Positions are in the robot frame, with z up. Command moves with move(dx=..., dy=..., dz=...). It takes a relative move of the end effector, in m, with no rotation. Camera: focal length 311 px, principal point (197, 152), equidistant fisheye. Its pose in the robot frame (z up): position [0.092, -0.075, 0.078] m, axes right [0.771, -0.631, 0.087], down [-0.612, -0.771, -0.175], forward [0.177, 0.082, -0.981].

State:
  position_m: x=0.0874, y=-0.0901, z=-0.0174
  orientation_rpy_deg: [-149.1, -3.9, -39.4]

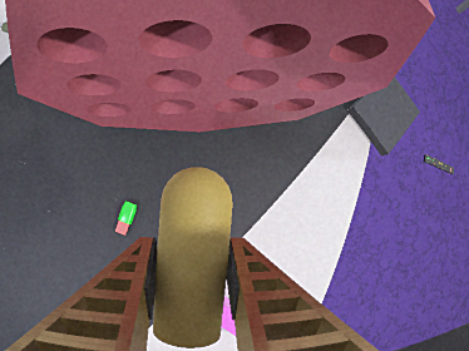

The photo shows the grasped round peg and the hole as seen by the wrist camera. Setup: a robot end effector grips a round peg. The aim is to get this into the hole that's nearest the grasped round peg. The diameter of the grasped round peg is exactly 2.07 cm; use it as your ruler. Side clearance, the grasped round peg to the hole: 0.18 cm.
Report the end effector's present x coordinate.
0.0874 m

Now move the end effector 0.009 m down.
move(dx=0.0000, dy=0.0000, dz=-0.0090)

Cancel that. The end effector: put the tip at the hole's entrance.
move(dx=0.0203, dy=0.0370, dz=0.0000)

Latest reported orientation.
[-149.1, -3.9, -39.4]
